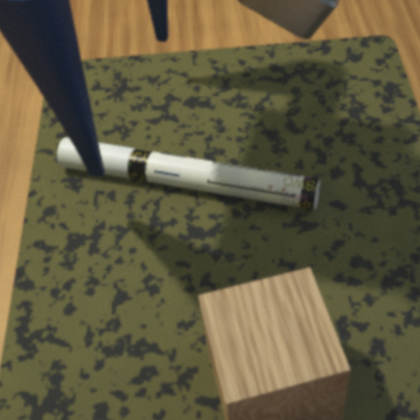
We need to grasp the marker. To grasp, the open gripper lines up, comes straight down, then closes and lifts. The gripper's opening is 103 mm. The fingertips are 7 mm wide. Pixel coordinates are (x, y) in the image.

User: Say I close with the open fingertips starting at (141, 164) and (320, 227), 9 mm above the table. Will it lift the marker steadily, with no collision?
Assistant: No.
